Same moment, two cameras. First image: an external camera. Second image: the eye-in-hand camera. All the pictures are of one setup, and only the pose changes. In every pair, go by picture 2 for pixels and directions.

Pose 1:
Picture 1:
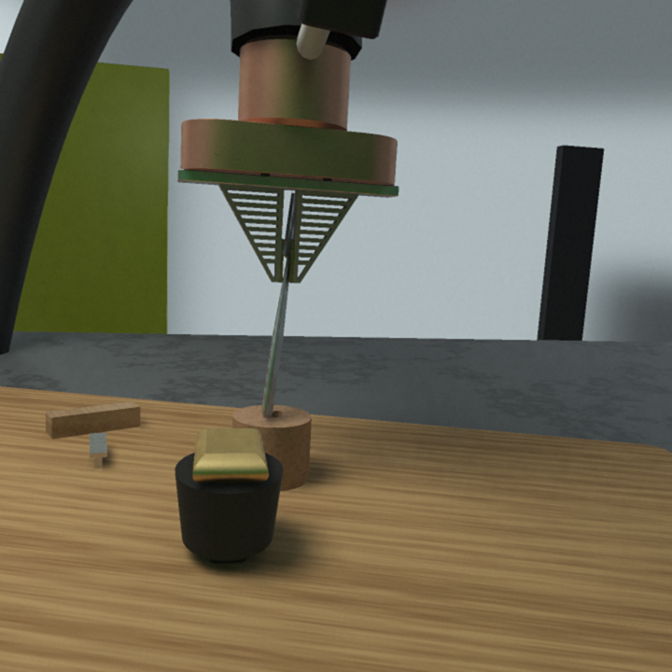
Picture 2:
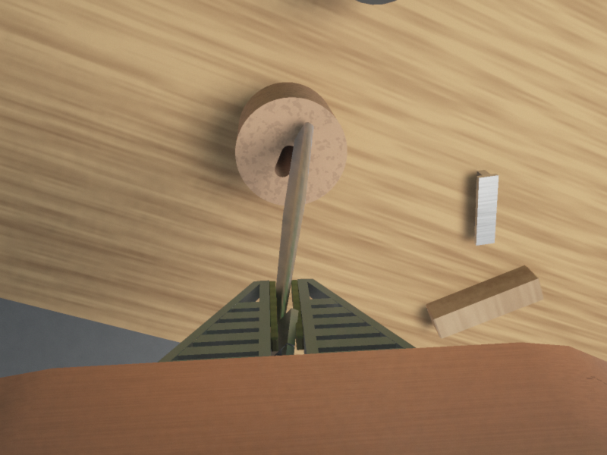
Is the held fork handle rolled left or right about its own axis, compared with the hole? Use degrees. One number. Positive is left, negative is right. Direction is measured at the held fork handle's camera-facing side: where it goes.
-7

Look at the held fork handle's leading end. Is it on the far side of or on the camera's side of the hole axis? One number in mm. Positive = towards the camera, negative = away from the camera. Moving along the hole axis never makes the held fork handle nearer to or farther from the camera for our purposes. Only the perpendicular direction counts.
11.7

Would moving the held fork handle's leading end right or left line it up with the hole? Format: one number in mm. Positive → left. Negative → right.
10.4

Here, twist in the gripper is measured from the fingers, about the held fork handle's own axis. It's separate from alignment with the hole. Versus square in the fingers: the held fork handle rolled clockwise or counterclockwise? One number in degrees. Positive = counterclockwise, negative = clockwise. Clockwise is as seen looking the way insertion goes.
-28
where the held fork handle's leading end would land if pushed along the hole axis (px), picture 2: [304, 127]

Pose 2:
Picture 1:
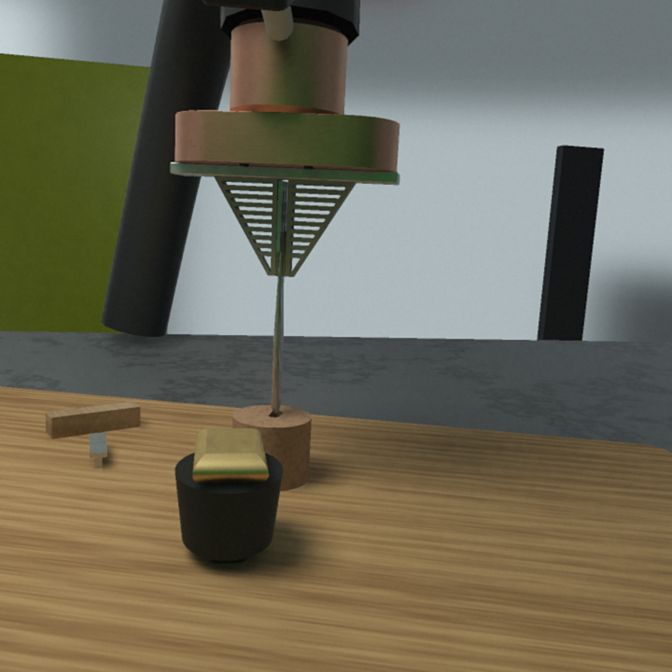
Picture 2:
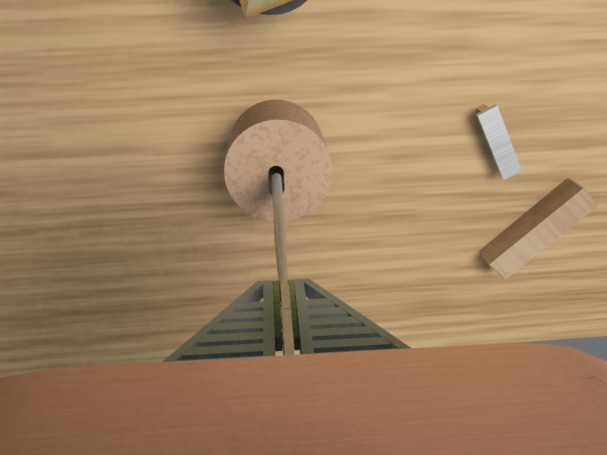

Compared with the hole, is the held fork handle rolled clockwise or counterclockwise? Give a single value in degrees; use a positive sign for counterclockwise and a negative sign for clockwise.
0

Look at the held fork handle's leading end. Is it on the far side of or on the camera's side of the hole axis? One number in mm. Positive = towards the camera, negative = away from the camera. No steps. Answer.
0.0

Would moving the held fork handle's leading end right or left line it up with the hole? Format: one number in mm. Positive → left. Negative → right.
0.0

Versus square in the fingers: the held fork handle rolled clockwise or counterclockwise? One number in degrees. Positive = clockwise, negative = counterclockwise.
0
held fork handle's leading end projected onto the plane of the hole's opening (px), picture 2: [276, 181]
